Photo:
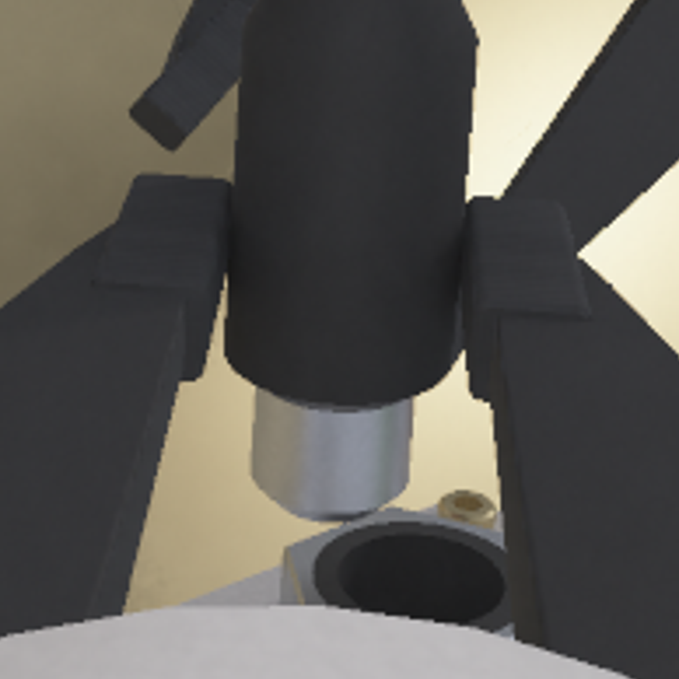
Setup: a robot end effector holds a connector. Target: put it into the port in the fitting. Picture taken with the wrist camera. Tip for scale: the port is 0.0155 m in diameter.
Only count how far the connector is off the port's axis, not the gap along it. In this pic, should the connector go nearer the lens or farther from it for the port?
Nearer
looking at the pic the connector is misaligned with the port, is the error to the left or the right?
to the left
